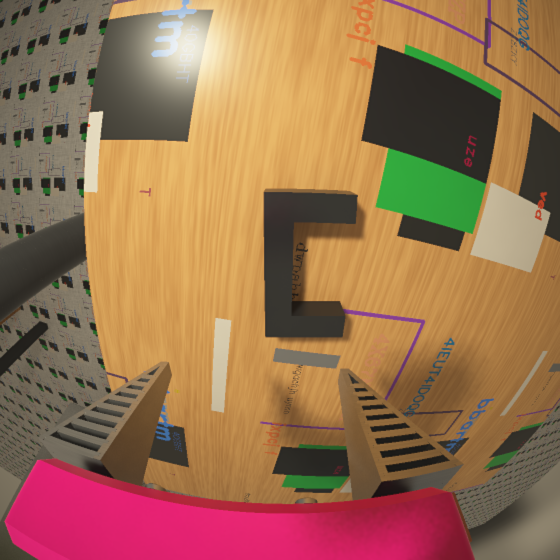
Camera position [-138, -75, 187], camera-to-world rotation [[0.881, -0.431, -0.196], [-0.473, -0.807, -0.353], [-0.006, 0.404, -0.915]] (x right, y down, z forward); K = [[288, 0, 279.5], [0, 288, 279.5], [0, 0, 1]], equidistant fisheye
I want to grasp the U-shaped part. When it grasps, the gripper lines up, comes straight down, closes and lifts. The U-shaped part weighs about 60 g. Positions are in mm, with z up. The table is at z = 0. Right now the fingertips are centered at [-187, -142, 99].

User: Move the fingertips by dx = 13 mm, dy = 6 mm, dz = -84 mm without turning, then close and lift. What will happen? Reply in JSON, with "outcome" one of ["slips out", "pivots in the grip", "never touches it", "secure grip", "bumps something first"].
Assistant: {"outcome": "secure grip"}
